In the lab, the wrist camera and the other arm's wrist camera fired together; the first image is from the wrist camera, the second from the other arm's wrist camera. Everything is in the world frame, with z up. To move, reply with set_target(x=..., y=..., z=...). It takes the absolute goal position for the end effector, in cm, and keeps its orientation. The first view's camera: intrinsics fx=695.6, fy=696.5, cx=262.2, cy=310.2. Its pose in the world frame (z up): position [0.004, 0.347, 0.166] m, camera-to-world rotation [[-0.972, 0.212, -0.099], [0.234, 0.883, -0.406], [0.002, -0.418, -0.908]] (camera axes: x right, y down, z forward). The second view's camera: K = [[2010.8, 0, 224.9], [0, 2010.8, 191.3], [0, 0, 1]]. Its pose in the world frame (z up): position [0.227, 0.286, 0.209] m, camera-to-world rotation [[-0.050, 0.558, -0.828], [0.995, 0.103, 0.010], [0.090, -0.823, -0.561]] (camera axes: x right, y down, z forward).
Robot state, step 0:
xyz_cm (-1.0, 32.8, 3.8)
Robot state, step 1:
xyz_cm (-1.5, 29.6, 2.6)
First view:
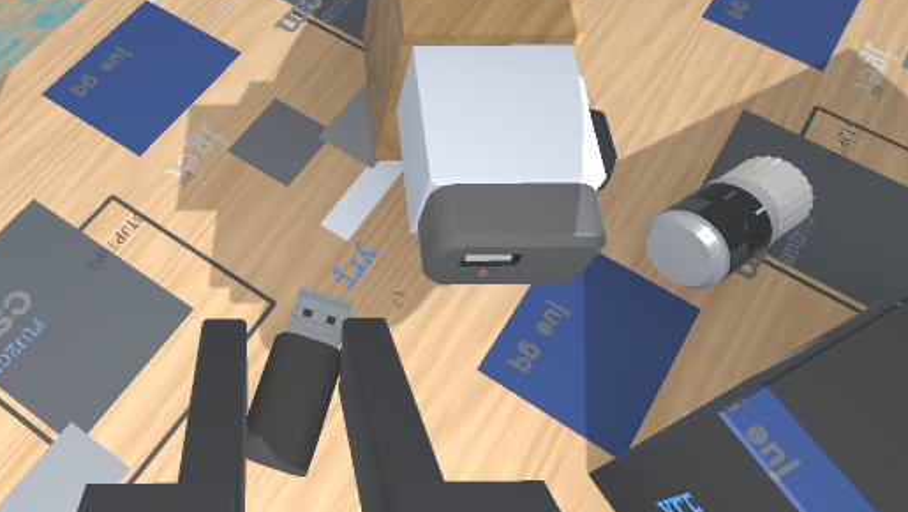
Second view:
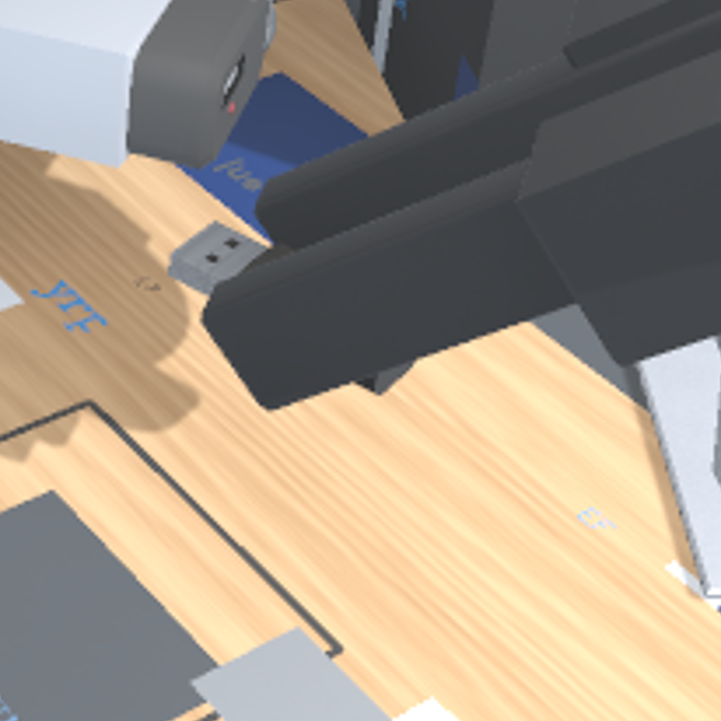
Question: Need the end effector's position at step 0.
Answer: (-1.0, 32.8, 3.8)

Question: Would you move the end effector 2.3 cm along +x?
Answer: set_target(x=0.8, y=29.6, z=2.6)
